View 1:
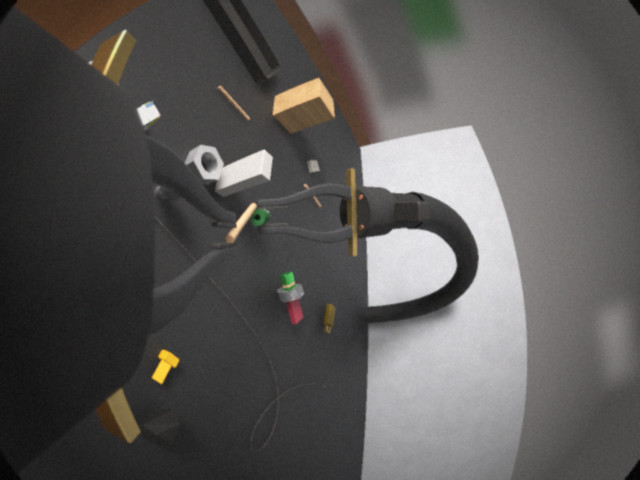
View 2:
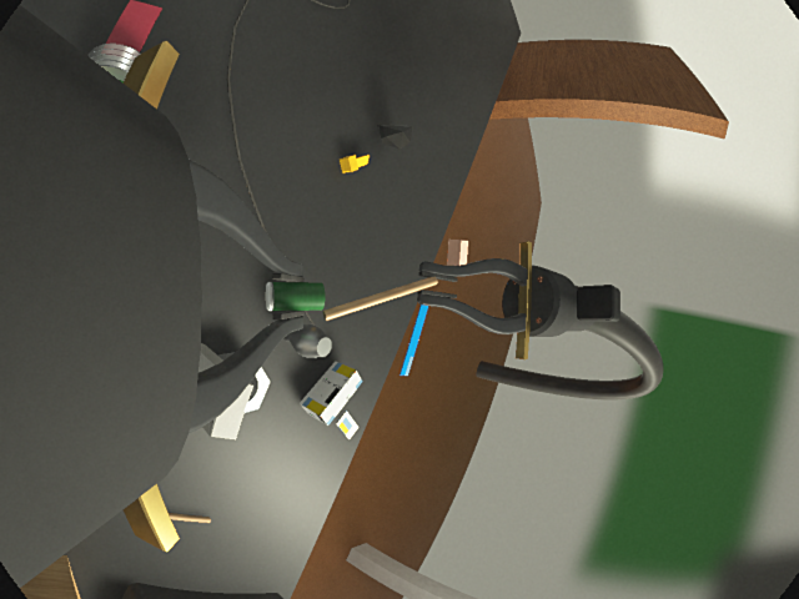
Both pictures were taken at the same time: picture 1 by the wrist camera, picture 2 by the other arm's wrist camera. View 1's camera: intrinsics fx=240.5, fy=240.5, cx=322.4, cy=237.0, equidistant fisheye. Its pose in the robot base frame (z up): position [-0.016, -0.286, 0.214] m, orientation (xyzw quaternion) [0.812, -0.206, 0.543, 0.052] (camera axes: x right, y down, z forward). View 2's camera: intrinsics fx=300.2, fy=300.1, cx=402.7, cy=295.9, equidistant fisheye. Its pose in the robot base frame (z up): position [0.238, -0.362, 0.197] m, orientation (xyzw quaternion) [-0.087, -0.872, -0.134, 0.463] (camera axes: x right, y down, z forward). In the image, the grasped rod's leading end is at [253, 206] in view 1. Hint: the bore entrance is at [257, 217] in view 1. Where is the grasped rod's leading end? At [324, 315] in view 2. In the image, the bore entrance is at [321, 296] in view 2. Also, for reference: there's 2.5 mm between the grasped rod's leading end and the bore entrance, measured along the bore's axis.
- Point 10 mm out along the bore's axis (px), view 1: [254, 218]
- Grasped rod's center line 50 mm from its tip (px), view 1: [238, 226]
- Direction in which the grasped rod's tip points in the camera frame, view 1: [-0.08, -0.38, 0.92]
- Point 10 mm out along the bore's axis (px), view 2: [339, 296]
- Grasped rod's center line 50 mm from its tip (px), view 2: [405, 289]
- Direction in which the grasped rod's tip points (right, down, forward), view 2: [-0.83, 0.27, -0.49]
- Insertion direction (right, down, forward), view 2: [-0.85, 0.00, -0.53]
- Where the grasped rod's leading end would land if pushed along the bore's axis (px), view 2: [320, 315]
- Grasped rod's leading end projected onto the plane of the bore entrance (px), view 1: [254, 206]
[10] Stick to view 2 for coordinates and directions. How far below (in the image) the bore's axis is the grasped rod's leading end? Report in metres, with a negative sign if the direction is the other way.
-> 0.0098
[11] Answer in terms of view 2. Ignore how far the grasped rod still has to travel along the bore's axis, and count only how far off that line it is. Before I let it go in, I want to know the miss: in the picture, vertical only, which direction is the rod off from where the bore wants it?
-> Down
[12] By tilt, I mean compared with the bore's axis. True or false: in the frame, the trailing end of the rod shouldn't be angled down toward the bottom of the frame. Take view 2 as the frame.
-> False
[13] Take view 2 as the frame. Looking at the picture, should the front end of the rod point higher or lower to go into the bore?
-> higher
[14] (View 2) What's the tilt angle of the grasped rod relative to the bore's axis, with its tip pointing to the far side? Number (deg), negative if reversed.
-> 2
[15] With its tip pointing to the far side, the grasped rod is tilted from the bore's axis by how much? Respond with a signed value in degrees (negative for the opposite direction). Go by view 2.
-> 2
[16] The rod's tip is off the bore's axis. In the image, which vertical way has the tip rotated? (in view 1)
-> Up
